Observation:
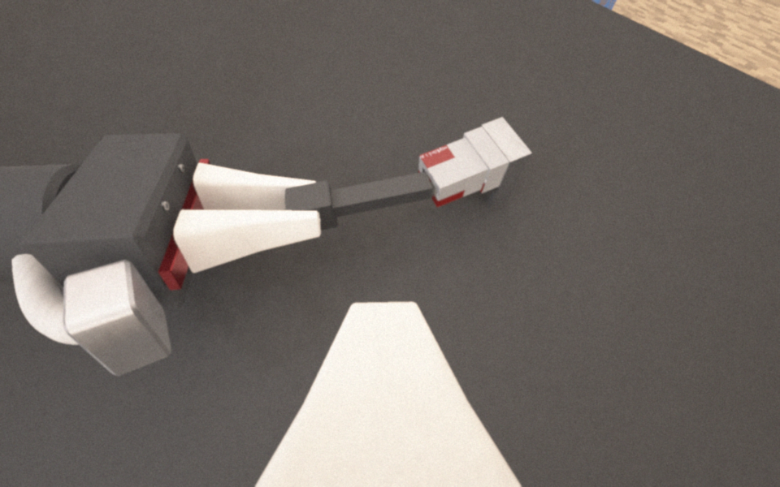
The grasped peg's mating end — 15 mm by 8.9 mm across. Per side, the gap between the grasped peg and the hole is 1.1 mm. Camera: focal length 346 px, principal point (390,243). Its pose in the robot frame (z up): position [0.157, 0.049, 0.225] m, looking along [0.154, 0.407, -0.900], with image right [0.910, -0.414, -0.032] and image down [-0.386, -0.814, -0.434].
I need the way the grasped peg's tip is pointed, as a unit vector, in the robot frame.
[0.97, -0.23, 0.02]
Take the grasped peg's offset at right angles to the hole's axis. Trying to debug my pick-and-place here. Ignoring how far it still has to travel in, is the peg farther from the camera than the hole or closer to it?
Closer
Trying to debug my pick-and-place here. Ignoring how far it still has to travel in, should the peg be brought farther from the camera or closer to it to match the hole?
Farther
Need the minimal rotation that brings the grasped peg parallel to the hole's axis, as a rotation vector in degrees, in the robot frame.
[0, 1, 13]
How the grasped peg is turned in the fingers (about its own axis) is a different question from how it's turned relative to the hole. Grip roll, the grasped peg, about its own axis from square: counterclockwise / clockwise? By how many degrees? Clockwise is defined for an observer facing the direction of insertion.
clockwise, 8°
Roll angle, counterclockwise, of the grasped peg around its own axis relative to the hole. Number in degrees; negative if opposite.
9
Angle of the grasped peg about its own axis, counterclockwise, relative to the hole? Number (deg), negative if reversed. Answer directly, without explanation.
9
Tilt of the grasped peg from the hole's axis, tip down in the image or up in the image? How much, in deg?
down, 11°
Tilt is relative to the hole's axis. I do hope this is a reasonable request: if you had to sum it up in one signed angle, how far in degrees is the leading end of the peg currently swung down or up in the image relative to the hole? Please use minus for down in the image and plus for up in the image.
-11°
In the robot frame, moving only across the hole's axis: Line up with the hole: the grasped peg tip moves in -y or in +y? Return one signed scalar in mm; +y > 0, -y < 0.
4.4
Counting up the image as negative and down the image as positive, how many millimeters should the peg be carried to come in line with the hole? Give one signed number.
-1.8 mm
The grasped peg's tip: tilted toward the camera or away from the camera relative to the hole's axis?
toward
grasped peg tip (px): (429,184)
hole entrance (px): (428,182)
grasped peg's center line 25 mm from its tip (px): (390,192)
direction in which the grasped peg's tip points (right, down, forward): [0.98, -0.20, 0.03]
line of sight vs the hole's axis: 72°
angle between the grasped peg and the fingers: 10°
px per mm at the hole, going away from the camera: 0.5
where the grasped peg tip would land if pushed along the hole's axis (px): (431,183)
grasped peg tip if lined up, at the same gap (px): (425,183)
